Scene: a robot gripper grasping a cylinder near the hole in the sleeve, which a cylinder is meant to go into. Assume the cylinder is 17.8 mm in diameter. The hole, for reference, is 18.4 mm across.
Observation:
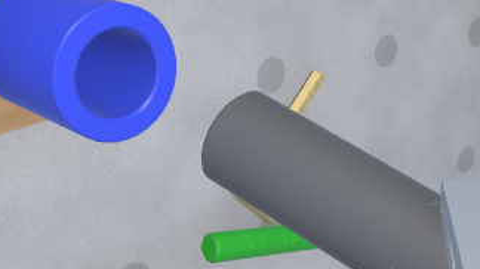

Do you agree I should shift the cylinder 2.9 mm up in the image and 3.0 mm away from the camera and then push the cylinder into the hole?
No. That move goes the wrong way. Tilt the cylinder's rear end 9.1 degrees up in the image and 18.7 degrees towards the camera, pivoting on its tip. Shift the cylinder 2.9 mm up in the image and 3.0 mm towards the camera. Then slide it straight in.
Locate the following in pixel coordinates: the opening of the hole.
(118, 74)
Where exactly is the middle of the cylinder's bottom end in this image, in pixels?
(233, 134)
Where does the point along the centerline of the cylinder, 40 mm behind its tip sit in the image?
(422, 248)
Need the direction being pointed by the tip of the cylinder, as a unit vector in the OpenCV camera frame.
[-0.80, -0.48, 0.36]
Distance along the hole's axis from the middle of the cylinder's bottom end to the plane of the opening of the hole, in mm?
34.4 mm
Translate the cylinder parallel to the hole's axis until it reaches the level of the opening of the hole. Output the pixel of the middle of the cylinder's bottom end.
(125, 92)
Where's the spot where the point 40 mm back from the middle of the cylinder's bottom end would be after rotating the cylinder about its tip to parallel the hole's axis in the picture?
(404, 200)
